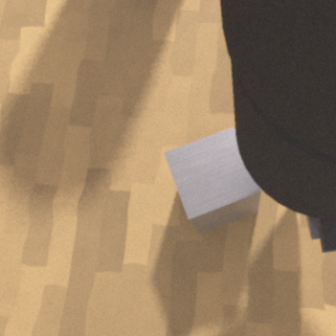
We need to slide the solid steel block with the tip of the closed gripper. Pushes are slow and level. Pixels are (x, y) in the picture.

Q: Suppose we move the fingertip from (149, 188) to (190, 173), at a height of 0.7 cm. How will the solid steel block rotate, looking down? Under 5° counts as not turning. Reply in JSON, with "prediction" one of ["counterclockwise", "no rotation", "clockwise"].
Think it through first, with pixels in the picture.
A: In the picture, it goes mostly right.
The center of mass is at (215, 185). Projected to the push's height, it's at (217, 192).
The push's line passes above the center of mass.
Pushing right, above the center of mass, turns it clockwise.
Answer: {"prediction": "clockwise"}
